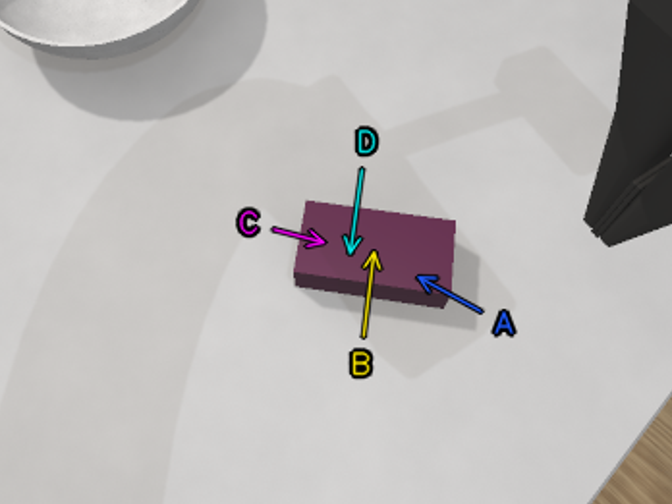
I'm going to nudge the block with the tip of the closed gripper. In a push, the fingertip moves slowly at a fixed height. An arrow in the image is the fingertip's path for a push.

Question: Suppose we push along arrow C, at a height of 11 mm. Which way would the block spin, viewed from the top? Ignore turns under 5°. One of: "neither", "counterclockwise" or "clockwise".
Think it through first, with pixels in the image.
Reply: The push goes from (273, 229) to (323, 242).
In the image, it goes mostly right.
The center of mass is at (374, 254).
The push's line passes through the center of mass.
Pushing right, through the center of mass, slides it with almost no turn.
Answer: neither
